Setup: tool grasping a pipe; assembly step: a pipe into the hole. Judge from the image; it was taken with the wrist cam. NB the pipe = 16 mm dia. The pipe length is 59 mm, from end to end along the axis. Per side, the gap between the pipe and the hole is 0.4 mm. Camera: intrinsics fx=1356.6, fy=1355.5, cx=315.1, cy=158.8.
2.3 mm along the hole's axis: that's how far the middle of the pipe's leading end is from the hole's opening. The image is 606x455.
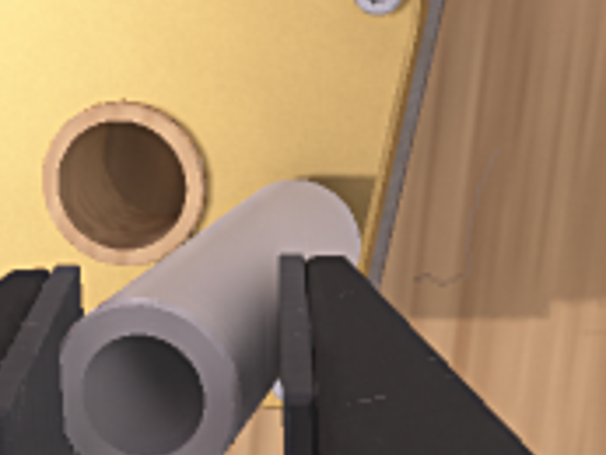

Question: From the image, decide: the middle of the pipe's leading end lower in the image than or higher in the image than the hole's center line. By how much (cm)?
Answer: Lower, 0.6 cm
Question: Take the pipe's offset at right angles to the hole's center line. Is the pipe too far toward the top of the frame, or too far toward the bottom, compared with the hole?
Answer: Too far toward the bottom
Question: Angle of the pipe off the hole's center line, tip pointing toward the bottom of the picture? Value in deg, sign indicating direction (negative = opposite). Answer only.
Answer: 2
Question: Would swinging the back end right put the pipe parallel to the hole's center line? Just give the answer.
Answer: Yes
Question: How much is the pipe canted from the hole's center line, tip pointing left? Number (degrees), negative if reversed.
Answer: -3
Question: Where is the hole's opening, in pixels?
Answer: (121, 185)
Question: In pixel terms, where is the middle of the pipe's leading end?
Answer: (295, 243)
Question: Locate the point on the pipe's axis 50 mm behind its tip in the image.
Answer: (175, 364)
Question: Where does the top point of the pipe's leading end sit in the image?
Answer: (296, 179)
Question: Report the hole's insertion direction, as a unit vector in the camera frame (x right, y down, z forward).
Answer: [0.14, -0.18, 0.97]
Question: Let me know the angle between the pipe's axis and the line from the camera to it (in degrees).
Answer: 17 deg
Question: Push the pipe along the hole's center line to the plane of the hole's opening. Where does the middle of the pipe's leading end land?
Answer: (298, 239)
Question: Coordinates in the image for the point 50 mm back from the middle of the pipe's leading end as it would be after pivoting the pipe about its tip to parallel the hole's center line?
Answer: (206, 385)
